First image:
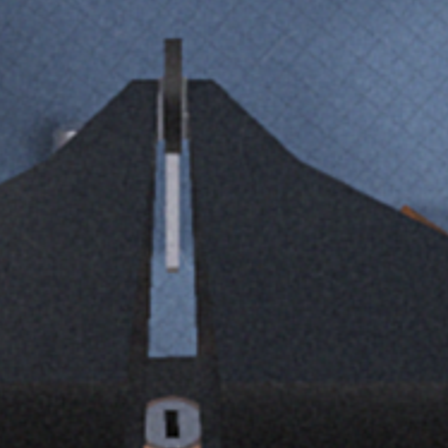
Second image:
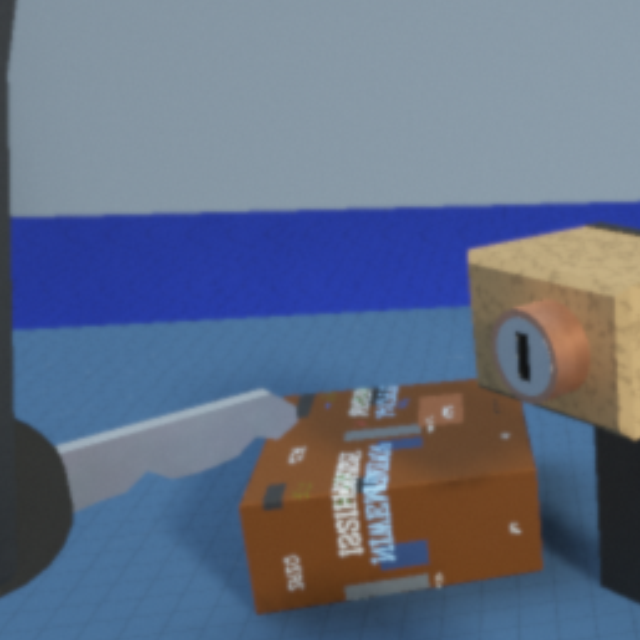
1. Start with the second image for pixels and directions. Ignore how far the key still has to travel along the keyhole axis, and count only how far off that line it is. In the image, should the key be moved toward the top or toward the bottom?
Bottom

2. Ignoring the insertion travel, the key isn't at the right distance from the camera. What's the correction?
Move it farther from the camera.
